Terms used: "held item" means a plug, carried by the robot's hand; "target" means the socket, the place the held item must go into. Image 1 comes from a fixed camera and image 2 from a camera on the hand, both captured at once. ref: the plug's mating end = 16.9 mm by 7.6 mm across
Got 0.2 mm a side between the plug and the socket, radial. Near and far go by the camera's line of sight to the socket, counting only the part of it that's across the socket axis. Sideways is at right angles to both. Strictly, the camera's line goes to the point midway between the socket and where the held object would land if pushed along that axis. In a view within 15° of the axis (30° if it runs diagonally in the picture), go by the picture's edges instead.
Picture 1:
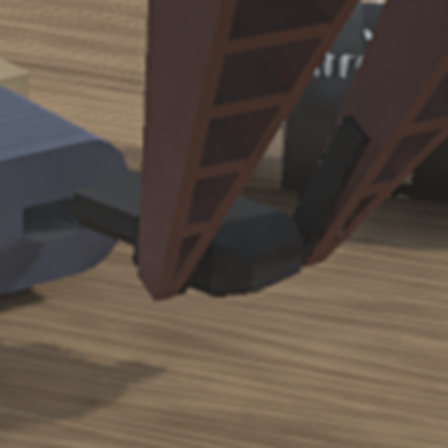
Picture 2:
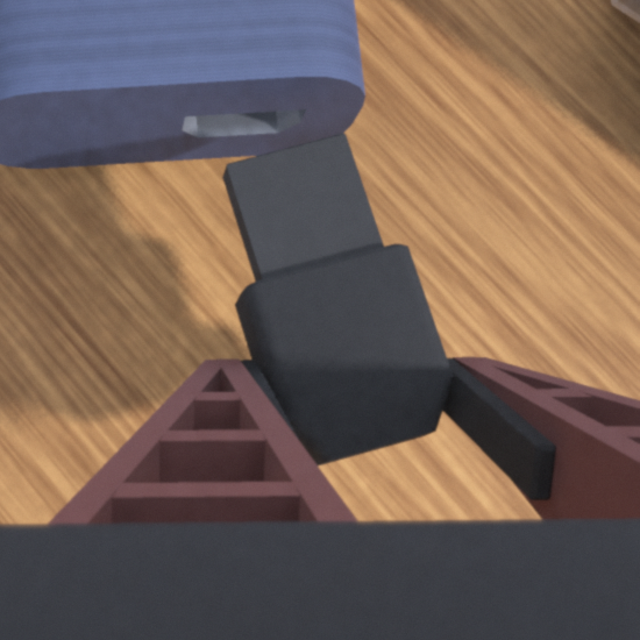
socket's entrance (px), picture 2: [241, 124]
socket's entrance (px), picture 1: [58, 218]
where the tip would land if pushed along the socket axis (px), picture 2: [275, 105]
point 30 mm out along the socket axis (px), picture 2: [261, 325]
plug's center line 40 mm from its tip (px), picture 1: [269, 262]
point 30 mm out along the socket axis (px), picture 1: [156, 274]
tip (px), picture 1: [101, 198]
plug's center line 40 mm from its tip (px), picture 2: [371, 434]
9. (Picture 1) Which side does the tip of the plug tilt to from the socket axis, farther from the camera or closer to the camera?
closer
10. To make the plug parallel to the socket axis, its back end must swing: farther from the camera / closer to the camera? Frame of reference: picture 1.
closer
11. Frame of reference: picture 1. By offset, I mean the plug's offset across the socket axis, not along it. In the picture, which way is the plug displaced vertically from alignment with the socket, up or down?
Up
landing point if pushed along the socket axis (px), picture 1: [76, 185]
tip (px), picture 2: [280, 158]
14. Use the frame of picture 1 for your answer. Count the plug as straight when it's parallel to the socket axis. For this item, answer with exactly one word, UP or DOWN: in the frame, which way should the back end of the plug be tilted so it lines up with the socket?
DOWN
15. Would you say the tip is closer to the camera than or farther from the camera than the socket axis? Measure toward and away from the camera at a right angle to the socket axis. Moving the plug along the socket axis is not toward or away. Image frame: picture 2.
closer
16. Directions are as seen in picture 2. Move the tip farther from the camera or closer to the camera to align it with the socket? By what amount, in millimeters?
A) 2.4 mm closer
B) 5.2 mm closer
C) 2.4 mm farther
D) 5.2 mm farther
D
